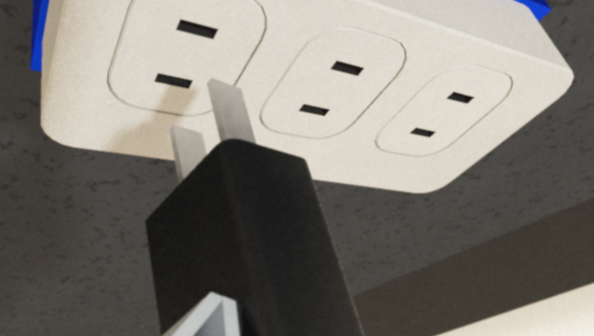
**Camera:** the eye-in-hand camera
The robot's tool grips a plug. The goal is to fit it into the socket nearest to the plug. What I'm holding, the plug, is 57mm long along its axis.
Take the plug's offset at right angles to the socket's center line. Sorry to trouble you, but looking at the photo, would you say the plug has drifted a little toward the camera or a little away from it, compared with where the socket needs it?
away
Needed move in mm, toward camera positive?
2 mm
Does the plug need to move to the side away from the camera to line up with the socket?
No
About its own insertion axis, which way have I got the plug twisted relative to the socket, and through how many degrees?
Clockwise, through 11 degrees.
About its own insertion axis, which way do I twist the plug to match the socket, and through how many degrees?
Counterclockwise, through 11 degrees.
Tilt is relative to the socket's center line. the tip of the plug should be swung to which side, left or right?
right
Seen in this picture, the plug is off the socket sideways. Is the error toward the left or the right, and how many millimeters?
Toward the right, 2 mm
